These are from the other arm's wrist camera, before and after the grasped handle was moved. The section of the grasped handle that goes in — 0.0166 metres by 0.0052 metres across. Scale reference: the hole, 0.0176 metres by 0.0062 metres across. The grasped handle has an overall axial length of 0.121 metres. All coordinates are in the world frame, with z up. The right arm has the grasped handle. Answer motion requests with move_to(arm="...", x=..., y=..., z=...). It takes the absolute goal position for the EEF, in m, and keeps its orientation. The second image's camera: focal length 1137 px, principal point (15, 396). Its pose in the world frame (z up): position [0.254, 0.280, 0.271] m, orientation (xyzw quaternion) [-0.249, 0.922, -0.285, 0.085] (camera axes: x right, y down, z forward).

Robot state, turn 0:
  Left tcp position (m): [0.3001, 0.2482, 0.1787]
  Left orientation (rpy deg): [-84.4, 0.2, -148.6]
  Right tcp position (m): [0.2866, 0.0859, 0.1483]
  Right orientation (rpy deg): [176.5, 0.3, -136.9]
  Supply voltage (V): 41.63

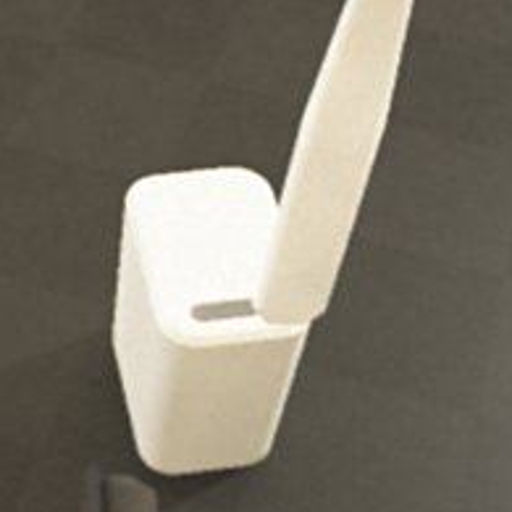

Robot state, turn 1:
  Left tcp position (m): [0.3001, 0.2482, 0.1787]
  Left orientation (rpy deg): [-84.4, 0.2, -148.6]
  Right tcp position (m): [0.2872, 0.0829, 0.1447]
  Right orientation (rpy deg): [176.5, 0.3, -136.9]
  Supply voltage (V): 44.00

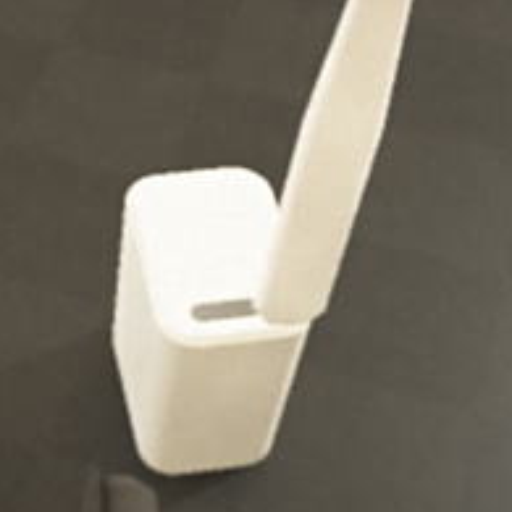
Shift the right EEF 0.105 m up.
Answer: move_to(arm="right", x=0.2872, y=0.0829, z=0.2497)
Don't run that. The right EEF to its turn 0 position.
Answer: move_to(arm="right", x=0.2866, y=0.0859, z=0.1483)
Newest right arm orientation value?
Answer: [176.5, 0.3, -136.9]
